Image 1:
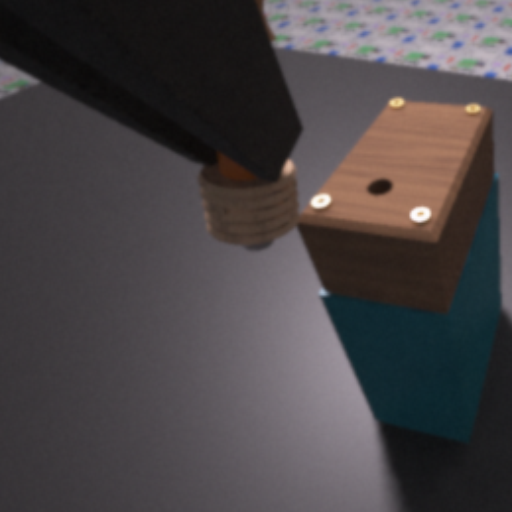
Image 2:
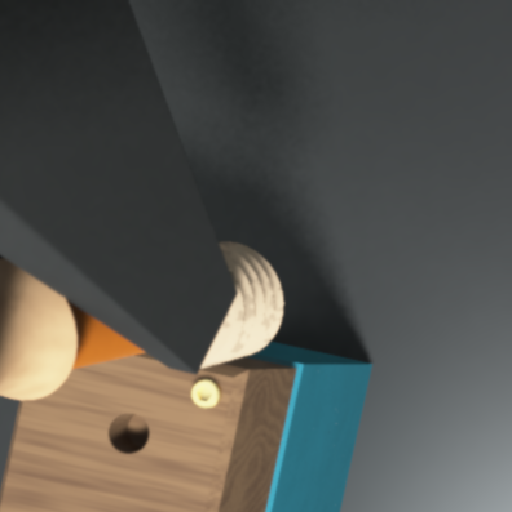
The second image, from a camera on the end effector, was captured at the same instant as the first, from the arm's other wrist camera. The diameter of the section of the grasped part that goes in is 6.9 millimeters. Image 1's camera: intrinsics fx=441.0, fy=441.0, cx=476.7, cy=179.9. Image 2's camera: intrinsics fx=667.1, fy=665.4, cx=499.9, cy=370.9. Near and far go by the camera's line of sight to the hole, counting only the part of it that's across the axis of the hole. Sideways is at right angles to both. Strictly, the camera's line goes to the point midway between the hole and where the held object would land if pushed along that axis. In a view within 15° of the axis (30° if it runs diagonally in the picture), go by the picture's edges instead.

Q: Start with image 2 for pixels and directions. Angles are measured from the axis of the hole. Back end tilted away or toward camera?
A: away
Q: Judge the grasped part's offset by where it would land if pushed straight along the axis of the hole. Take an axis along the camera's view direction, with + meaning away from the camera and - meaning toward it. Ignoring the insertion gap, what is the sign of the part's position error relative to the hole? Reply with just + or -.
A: -
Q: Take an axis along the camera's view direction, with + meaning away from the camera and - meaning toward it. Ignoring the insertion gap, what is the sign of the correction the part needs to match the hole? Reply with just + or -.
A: +
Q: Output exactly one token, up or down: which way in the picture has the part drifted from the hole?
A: up
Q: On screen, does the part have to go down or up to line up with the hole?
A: Down
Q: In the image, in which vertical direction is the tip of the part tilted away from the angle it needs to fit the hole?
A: Up
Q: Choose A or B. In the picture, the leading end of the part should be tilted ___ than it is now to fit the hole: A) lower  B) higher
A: A
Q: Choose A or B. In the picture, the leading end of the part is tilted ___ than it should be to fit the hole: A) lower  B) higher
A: B
